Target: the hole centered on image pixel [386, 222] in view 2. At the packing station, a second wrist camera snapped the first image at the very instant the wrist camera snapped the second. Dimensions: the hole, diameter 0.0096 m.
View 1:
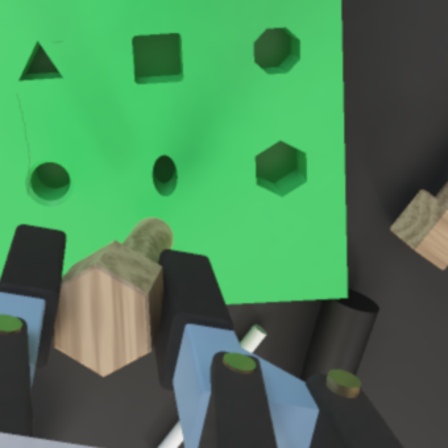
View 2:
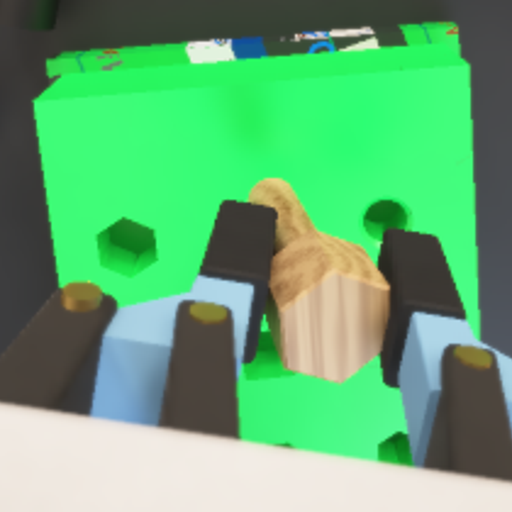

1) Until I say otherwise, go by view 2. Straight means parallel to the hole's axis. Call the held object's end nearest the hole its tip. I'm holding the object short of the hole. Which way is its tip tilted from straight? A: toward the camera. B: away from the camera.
A
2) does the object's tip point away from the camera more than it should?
no
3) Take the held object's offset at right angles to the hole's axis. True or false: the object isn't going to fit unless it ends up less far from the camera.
False
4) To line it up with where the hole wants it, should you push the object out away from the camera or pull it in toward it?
Push out
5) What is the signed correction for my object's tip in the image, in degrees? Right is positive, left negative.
11°
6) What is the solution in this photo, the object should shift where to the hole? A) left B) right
B
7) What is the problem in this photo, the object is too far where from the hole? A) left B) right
A
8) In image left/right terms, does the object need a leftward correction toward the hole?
No
